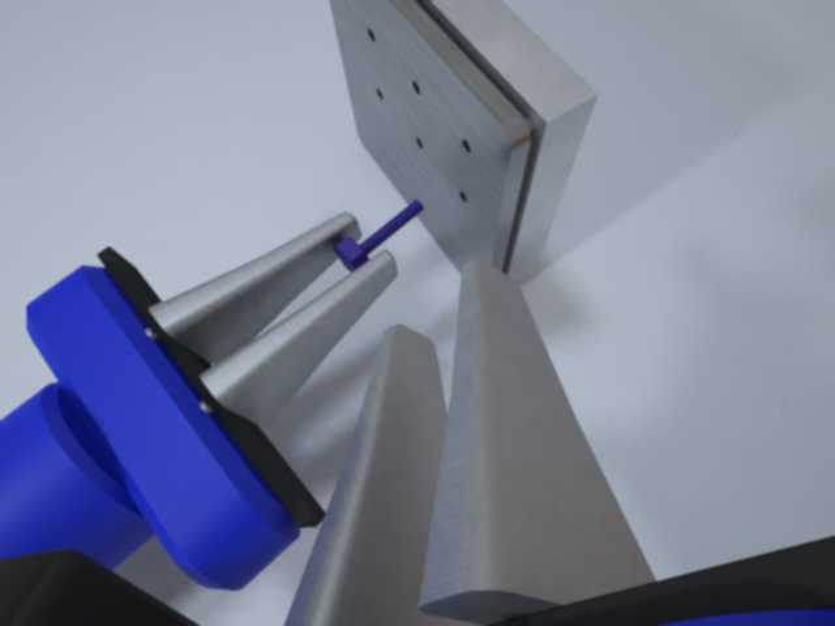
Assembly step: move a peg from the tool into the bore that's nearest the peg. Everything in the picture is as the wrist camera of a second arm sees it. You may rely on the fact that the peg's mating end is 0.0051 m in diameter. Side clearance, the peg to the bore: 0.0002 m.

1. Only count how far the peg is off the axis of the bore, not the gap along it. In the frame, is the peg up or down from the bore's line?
It's up from the line in the frame.

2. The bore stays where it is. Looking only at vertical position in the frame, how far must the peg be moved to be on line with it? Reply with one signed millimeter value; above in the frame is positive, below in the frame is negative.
-5.9 mm

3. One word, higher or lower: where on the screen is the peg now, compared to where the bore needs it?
higher

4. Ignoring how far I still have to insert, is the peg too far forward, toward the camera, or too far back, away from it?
It's too far forward.

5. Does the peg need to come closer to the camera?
No.

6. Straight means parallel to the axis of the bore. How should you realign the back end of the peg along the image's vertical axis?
Tilt it up

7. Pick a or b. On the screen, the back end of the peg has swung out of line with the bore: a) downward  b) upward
a
